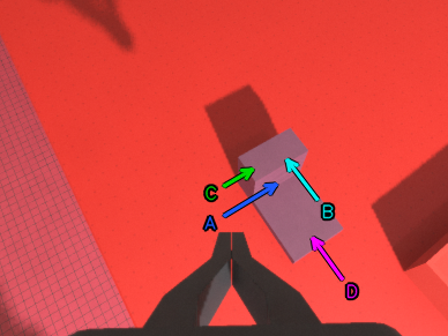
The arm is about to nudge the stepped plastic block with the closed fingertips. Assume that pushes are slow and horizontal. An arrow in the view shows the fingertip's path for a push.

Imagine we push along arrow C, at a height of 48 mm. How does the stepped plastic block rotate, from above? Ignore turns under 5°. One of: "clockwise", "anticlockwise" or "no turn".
clockwise
